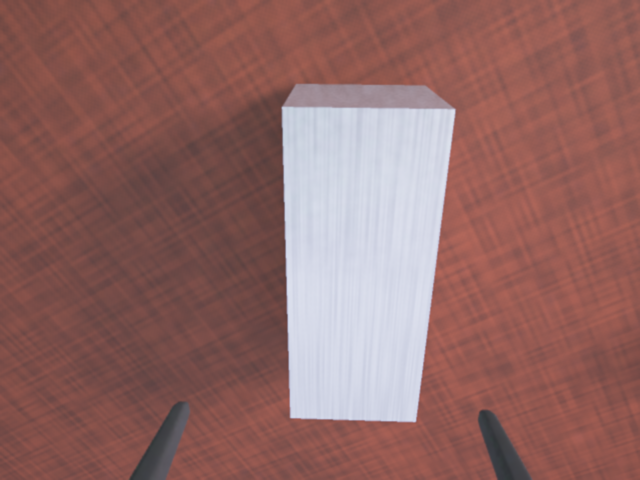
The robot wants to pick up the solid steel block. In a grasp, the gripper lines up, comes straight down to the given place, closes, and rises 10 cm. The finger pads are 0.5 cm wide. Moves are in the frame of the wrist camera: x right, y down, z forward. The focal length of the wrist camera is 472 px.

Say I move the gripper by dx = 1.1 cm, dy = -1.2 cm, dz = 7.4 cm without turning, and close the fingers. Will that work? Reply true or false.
false
